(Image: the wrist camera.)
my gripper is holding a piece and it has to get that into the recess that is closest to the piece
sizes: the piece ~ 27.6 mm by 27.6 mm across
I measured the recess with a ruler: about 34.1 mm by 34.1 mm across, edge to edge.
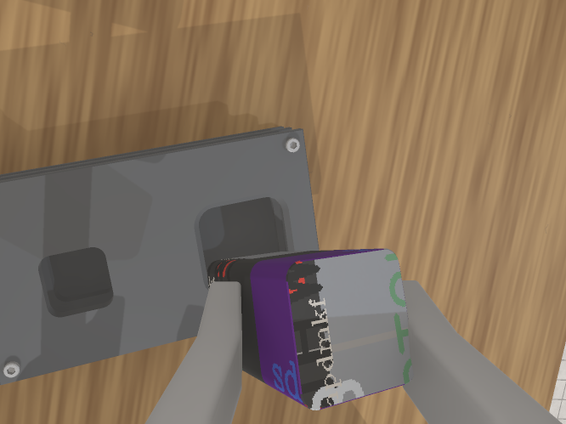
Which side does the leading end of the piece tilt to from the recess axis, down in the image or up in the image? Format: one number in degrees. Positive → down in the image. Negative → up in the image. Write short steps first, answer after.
Leading end at [254, 302]
30 mm back along its center line: [305, 313]
If it were straight, that would be at [285, 354]
The difference has a component of 35.1 px up in the image
At about 4.03 px/mm, that's 35.1 / 4.03 = 8.7 mm
Its back end leans asin(8.7 / 30) = 17° that way, so its leading end points down in the image
Answer: +17

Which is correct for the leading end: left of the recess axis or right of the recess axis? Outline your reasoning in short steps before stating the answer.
Leading end at [254, 302], recess at [246, 245]
Gap along the axis ≈ 45.0 mm
Pushed straight in, it lands at [227, 256]
Its miss has a component of 19.1 px left
Scale that way ≈ 2.5 px/mm
Offset = 19.1 / 2.5 = 7.6 mm
Answer: Left

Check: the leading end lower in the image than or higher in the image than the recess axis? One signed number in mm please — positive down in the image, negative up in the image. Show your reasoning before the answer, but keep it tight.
Leading end at [254, 302], recess at [246, 245]
Gap along the axis ≈ 45.0 mm
Pushed straight in, it lands at [227, 256]
Its miss has a component of 9.9 px down in the image
Scale that way ≈ 2.47 px/mm
Offset = 9.9 / 2.47 = 4.0 mm
Answer: +4.0

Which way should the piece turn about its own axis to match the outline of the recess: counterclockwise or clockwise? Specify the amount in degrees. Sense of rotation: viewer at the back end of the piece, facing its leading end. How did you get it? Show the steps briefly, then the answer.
Across its leading end, its midline runs from [249, 255] to [260, 351]
Matched to the recess, that would run from [243, 256] to [265, 349]
So it's rolled about 7° clockwise
Answer: 7° counterclockwise

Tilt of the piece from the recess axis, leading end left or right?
Left

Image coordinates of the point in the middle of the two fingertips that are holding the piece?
[312, 309]

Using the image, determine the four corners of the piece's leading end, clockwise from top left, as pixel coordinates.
[205, 261], [289, 250], [301, 342], [215, 361]

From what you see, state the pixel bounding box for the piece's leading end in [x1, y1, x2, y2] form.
[205, 250, 301, 361]

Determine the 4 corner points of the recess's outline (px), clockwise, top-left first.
[196, 212], [281, 195], [293, 276], [211, 295]

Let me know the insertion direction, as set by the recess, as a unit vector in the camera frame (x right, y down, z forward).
[-0.20, -0.12, 0.97]

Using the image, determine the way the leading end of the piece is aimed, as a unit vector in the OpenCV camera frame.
[-0.38, 0.18, 0.91]

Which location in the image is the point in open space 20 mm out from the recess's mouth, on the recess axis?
[259, 261]

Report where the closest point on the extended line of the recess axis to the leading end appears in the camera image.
[279, 287]
